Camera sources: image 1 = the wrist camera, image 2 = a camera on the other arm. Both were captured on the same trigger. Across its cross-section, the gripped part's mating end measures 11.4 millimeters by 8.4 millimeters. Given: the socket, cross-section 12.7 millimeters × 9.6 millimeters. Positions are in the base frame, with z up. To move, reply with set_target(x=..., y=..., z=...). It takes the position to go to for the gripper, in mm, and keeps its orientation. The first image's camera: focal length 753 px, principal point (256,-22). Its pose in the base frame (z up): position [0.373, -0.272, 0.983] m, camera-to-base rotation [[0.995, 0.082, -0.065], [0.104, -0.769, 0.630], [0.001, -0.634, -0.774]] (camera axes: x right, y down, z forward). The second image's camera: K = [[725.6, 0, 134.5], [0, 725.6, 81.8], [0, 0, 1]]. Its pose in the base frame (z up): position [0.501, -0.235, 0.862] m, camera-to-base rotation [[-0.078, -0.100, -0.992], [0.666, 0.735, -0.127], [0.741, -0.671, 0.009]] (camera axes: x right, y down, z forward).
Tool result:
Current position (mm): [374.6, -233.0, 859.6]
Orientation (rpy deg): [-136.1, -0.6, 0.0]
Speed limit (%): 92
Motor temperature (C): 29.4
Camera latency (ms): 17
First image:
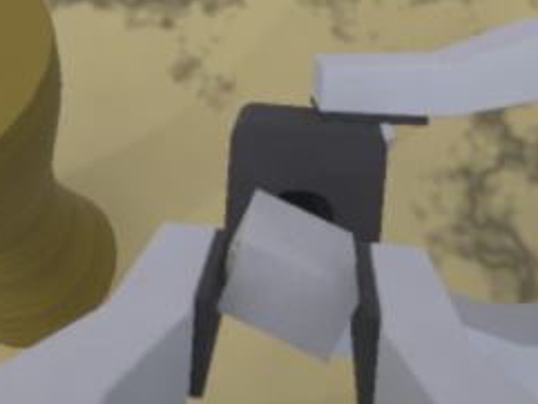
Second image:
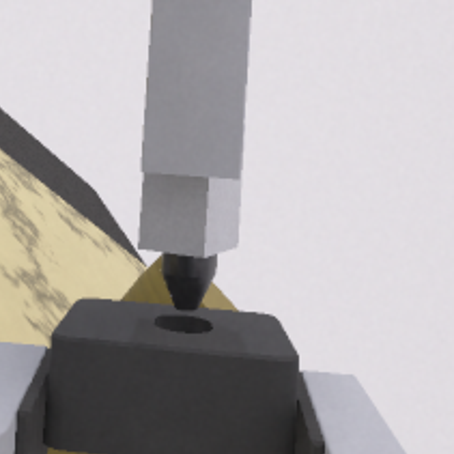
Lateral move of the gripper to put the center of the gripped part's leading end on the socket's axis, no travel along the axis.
set_target(x=376.2, y=-233.2, z=859.4)

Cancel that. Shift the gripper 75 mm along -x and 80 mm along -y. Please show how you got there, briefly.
Now at [374.6, -233.0, 859.6]
Move by [-75.0, -80.0, 0.0]
x: 374.6 - 75.0 = 299.6
y: -233.0 - 80.0 = -313.0
z: 859.6 + 0.0 = 859.6
So: set_target(x=299.6, y=-313.0, z=859.6)
